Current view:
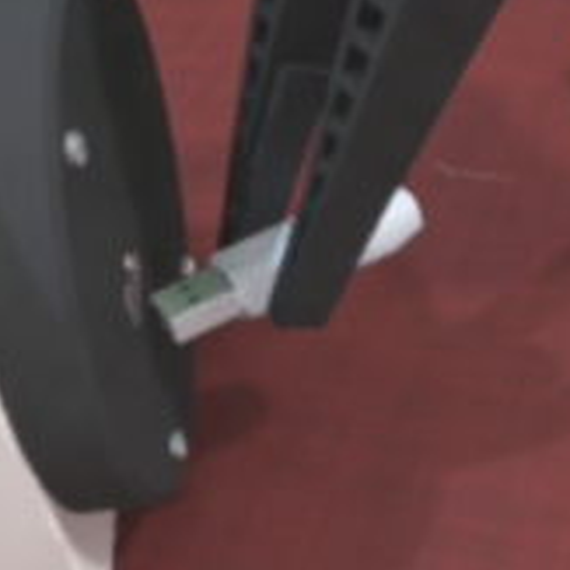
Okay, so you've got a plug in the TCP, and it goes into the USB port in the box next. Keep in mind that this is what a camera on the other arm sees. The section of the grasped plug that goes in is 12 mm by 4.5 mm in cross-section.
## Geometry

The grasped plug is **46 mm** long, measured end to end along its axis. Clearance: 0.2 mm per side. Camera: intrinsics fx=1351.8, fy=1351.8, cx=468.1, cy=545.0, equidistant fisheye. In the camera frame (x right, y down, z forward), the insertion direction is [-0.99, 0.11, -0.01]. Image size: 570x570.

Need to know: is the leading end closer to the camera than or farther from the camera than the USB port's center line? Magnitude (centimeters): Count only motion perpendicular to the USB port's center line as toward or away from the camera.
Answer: Hard to tell from this view: somewhere between 0.20 cm closer and 1.00 cm farther. A closer look or another angle would help.
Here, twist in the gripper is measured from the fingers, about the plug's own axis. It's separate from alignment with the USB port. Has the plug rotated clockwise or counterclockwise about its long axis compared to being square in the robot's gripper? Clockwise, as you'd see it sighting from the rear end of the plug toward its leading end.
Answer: clockwise
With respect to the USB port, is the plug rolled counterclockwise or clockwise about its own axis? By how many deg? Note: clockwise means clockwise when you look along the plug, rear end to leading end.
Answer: 17° clockwise
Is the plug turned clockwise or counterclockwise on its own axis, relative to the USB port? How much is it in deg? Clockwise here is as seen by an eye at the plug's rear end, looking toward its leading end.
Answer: 17° clockwise
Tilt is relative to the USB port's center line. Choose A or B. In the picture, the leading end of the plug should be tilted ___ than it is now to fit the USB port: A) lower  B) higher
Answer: B
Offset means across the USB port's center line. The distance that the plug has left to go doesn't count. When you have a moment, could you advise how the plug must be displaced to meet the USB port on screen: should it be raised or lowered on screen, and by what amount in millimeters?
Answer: Raised, 6.3 mm
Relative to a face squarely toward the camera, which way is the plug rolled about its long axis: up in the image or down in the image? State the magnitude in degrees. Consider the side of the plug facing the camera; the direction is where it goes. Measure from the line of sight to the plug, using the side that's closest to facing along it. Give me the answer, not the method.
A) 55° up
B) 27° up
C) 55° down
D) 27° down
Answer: D
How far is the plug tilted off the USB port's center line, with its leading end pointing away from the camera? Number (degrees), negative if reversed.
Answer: -19
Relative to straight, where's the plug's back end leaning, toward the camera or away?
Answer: It's leaning away from the camera.
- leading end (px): (162, 320)
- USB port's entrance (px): (134, 285)
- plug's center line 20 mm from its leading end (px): (269, 268)
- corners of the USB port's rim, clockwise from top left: (133, 248), (140, 269), (135, 323), (127, 302)
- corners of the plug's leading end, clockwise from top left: (148, 296), (168, 321), (178, 344), (157, 318)
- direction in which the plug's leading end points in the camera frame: [-0.85, 0.46, -0.25]
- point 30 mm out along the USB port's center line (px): (318, 261)
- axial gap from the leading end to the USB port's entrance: 0.28 cm
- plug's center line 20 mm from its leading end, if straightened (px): (281, 305)
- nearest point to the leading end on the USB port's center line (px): (151, 283)
